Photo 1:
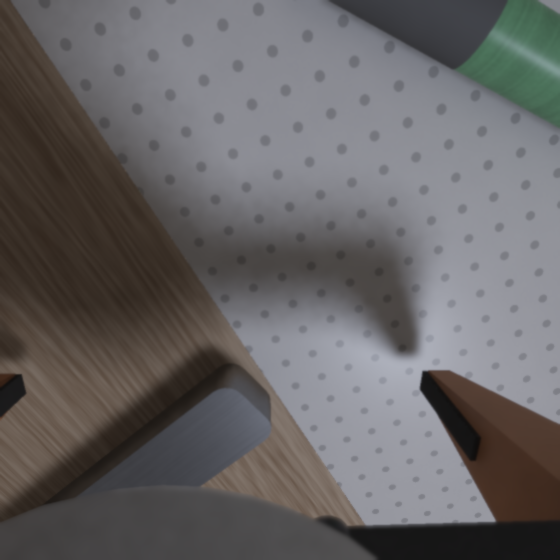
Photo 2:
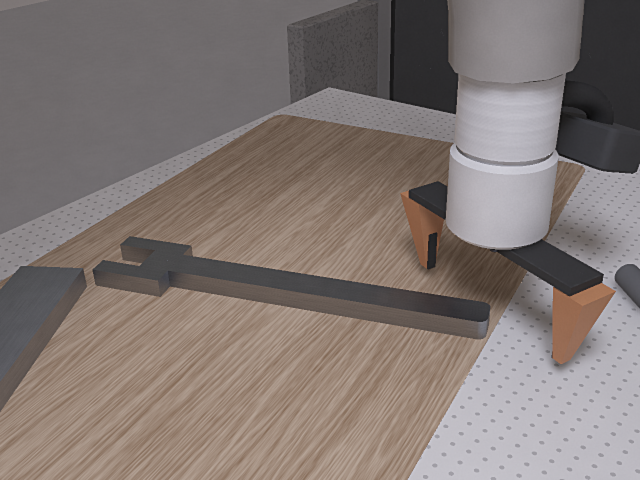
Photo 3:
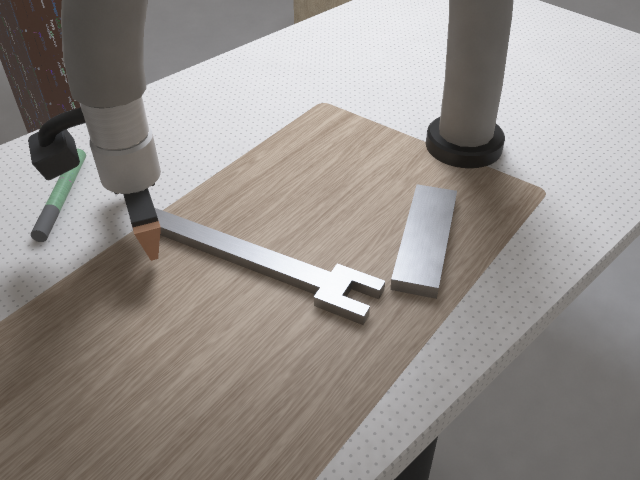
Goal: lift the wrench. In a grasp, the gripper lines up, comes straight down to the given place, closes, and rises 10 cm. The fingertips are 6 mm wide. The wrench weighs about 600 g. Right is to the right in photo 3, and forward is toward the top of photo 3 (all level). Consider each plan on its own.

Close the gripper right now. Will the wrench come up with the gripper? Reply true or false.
false

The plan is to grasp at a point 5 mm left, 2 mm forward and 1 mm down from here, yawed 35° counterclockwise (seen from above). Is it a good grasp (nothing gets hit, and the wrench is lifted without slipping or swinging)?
No.

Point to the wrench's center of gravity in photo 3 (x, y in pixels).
(263, 261)

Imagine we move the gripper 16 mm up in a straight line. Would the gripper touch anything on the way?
No.

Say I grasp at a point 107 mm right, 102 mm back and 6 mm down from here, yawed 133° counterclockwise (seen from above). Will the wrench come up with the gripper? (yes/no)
no

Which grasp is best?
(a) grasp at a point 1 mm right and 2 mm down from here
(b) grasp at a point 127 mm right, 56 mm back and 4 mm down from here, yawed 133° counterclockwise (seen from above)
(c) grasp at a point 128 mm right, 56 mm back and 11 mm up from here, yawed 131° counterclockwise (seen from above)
(b)

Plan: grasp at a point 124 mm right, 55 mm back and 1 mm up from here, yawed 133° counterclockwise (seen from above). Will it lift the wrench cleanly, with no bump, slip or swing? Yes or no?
Yes

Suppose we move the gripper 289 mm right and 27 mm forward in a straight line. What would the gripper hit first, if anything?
The wrench

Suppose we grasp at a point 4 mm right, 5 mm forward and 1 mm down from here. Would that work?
No.

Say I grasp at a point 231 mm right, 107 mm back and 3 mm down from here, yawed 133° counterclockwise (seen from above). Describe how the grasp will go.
A finger hits the steel bar on the way in.

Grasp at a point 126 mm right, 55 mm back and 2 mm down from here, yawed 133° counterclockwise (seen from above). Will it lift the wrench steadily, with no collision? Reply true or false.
true

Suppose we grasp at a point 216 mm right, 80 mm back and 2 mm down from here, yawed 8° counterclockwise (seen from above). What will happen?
It swings in the fingers, since they grip too far from its center of mass.

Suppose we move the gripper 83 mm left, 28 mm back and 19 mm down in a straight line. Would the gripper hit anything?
Yes.

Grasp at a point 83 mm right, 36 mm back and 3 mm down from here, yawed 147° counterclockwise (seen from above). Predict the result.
It swings in the fingers, since they grip too far from its center of mass.
